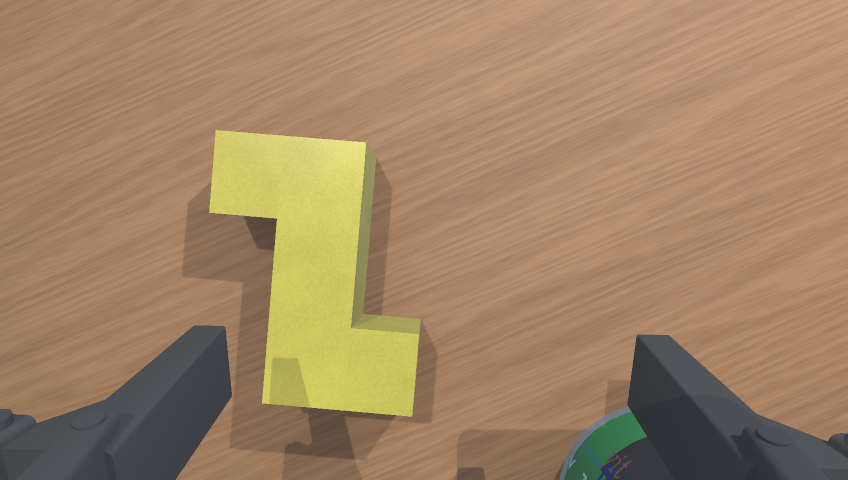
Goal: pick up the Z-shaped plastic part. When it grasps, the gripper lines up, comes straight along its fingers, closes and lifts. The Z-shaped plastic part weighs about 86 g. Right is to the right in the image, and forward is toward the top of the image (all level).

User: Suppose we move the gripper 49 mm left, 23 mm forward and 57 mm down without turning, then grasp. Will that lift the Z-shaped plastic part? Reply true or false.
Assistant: true

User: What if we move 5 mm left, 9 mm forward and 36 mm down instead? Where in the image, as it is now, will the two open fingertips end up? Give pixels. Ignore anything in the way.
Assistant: [259, 304] and [572, 311]

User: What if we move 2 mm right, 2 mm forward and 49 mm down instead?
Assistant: [290, 319] and [580, 325]

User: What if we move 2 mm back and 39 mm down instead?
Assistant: [276, 339] and [584, 345]

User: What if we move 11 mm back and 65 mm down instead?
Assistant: [298, 349] and [562, 354]

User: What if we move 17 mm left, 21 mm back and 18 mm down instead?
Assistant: [195, 422] and [545, 430]

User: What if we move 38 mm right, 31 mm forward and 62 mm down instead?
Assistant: [401, 235] and [673, 239]

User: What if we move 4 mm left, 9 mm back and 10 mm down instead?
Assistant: [228, 388] and [602, 396]
